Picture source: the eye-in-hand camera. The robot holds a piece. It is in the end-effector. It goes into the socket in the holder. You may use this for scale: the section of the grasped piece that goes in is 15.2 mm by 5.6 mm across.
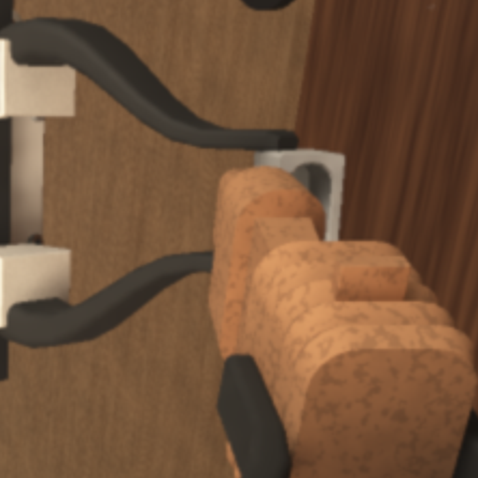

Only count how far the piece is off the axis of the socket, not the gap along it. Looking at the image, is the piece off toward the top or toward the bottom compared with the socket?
It's off toward the top of the image.
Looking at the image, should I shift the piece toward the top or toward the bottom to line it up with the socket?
Shift it toward the bottom of the image.
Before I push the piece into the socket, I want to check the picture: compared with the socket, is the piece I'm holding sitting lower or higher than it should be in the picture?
higher
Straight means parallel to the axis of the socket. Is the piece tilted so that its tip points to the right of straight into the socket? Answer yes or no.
no
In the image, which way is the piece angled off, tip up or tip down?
Tip up
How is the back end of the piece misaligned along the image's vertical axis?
Tilted down
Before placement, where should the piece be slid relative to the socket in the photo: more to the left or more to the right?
It should be slid more to the right.
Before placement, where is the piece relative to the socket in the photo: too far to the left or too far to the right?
It's too far to the left.
